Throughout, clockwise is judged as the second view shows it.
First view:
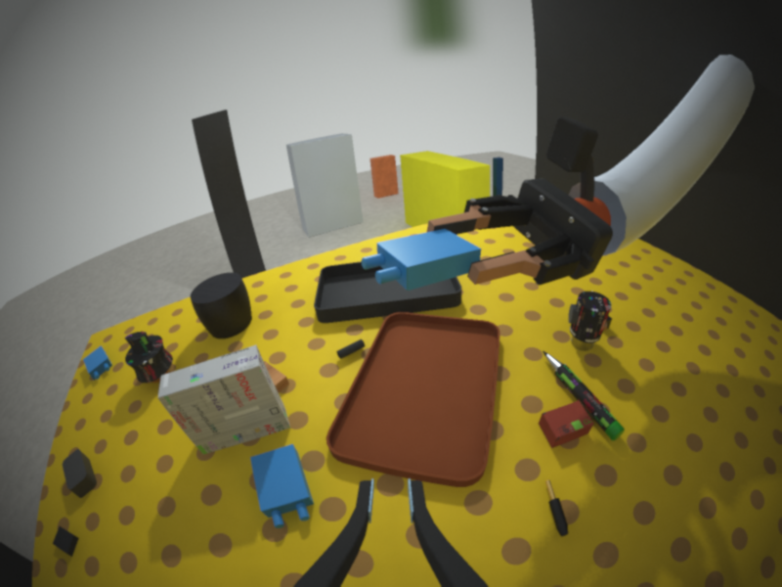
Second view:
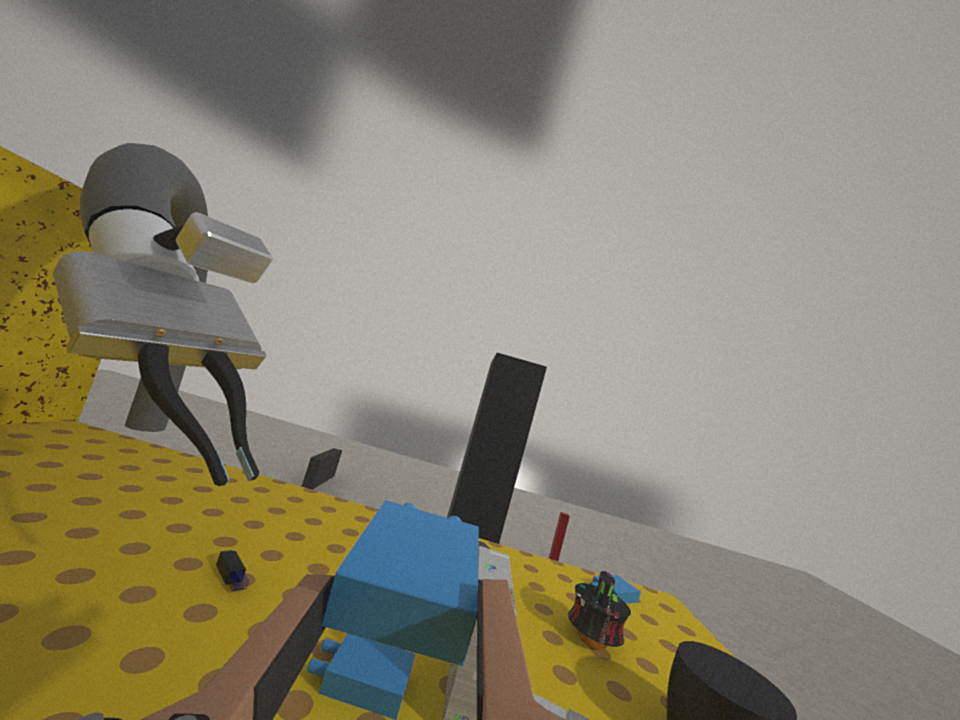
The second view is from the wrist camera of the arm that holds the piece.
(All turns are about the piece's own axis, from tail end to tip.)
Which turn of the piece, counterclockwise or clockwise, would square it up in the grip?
counterclockwise

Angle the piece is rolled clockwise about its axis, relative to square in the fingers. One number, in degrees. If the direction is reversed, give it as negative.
+14
